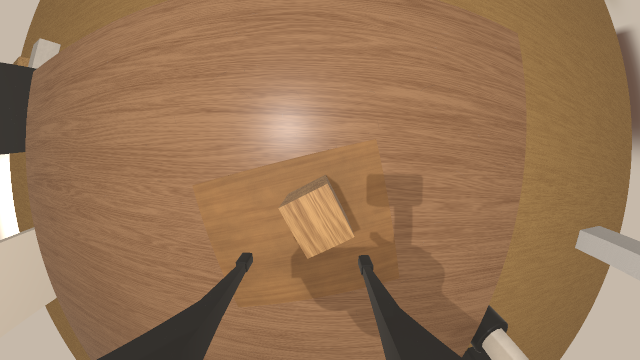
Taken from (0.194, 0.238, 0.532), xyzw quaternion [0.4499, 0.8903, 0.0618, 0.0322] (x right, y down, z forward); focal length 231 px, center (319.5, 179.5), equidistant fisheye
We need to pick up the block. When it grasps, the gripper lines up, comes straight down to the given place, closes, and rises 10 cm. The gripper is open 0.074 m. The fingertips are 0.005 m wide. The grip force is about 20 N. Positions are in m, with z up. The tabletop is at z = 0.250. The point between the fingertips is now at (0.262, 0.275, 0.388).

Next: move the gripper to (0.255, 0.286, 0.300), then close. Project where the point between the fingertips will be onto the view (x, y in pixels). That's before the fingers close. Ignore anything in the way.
(322, 221)

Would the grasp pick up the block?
Yes.
